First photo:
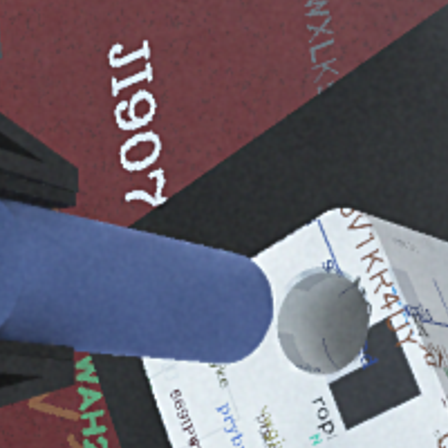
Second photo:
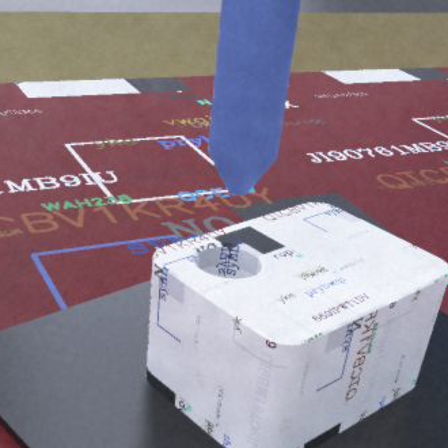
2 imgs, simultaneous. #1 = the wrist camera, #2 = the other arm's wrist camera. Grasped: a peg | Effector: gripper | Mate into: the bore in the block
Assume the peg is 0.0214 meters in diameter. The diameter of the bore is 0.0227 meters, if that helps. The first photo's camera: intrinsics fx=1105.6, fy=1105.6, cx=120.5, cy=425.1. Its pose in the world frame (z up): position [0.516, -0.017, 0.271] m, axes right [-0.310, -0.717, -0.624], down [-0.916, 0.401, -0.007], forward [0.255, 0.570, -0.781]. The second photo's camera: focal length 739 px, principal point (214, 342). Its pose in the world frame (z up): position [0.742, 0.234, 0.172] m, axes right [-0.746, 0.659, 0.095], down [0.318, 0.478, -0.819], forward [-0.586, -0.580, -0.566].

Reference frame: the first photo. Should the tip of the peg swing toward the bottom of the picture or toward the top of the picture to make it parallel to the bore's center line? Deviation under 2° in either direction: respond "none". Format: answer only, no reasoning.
none
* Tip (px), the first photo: (260, 314)
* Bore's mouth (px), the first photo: (319, 323)
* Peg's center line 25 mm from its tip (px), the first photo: (189, 303)
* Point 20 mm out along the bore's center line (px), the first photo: (272, 315)
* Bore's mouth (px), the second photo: (228, 260)
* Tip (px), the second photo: (237, 191)
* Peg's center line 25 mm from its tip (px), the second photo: (247, 113)
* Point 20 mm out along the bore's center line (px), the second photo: (235, 204)
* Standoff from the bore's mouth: 24 mm
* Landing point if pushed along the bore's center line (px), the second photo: (229, 259)
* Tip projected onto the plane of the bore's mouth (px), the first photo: (319, 324)
